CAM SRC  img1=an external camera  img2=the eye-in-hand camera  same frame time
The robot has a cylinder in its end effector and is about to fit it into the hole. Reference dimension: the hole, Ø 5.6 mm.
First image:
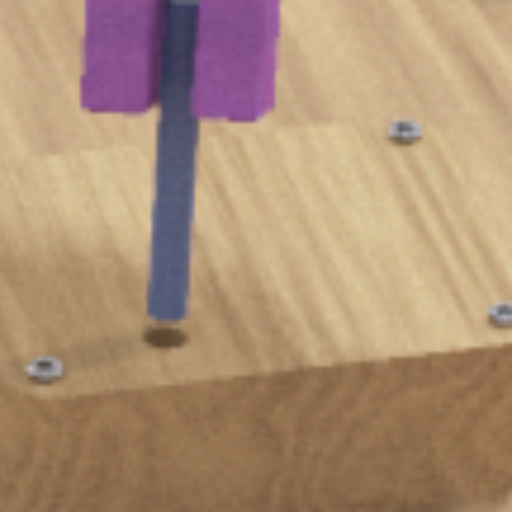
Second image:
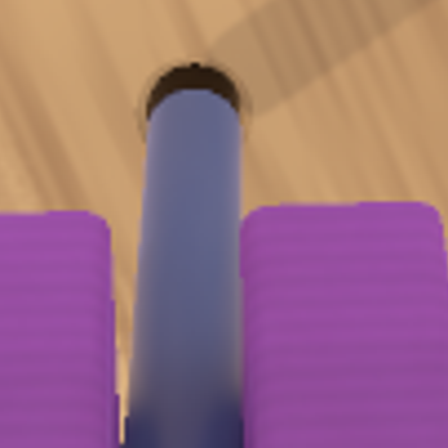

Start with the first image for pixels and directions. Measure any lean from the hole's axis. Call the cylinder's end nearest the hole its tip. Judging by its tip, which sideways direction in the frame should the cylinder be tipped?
Right

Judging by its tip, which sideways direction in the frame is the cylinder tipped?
Left

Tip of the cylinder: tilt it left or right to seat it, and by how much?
Right by 2°

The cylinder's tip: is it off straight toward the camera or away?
Toward, by 8°.

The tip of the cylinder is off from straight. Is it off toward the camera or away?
toward
